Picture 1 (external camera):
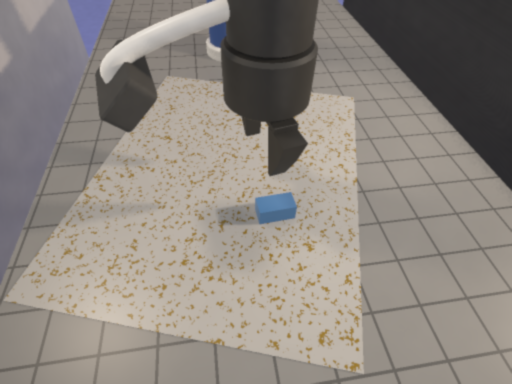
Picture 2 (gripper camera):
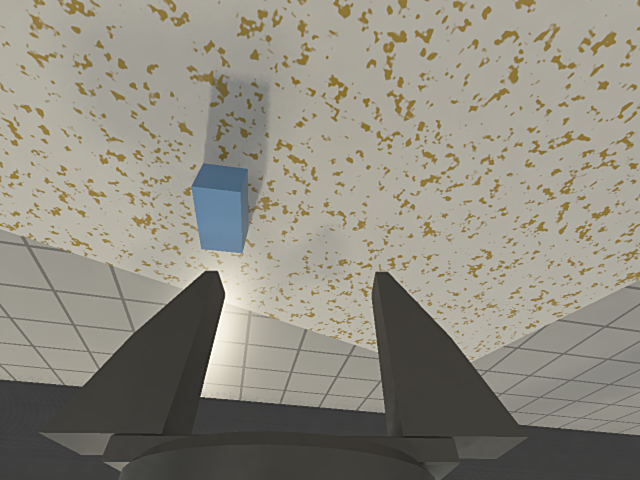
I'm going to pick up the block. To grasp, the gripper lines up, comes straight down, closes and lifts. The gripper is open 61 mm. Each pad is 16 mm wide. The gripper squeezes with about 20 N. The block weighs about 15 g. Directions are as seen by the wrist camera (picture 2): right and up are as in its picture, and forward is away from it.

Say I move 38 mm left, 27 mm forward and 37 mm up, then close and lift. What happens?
It's held firmly, and lifts cleanly.

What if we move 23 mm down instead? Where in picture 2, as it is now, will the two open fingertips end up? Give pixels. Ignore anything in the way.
(222, 339) and (373, 340)

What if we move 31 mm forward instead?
(240, 274) and (363, 274)

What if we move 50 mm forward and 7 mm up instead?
(248, 258) and (357, 258)

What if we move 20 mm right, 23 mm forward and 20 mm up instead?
(277, 233) and (406, 233)
